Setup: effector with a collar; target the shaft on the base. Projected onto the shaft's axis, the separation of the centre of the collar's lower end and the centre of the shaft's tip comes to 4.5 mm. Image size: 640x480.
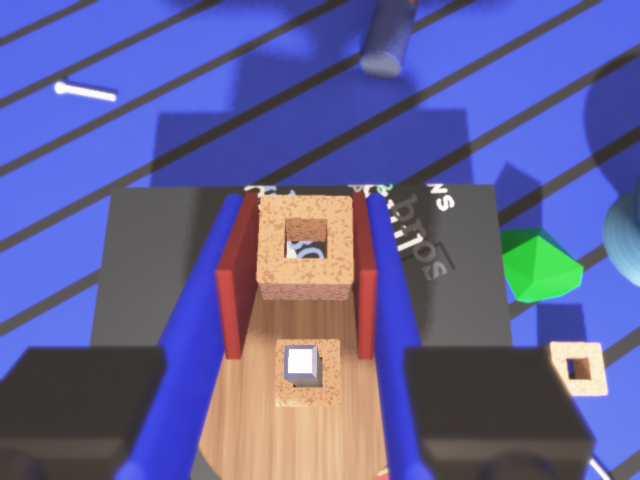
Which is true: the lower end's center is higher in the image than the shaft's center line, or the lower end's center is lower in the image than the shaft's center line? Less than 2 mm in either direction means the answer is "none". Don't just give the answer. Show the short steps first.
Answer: Lower end at (305, 259), shaft at (300, 361)
Gap along the axis ≈ 4.5 mm
Pushed straight on, it lands at (306, 264)
Its miss has a component of 96.1 px toward the top of the picture
Scale that way ≈ 4.87 px/mm
Offset = 96.1 / 4.87 = 19.7 mm
So: Higher
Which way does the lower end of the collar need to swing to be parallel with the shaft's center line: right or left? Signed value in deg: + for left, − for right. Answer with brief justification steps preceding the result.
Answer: Lower end at (305, 259)
10 mm back along its center line: (305, 241)
If it were straight, that would be at (303, 244)
The difference has a component of 2.7 px right
At about 5.44 px/mm, that's 2.7 / 5.44 = 0.5 mm
Its top leans asin(0.5 / 10) = 3° that way, so its lower end points left
So: -3
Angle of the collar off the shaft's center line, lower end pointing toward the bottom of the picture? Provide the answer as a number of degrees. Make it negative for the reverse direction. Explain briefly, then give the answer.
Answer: Lower end at (305, 259)
10 mm back along its center line: (305, 241)
If it were straight, that would be at (303, 244)
The difference has a component of 2.7 px toward the top of the picture
At about 5.19 px/mm, that's 2.7 / 5.19 = 0.5 mm
Its top leans asin(0.5 / 10) = 3° that way, so its lower end points toward the bottom of the picture
So: 3
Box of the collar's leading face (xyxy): [261, 219, 348, 300]
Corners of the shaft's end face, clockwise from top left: (288, 349), (311, 349), (311, 373), (288, 373)
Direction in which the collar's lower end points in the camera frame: [-0.03, 0.37, 0.93]
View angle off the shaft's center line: 6°
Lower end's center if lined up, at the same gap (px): (298, 359)
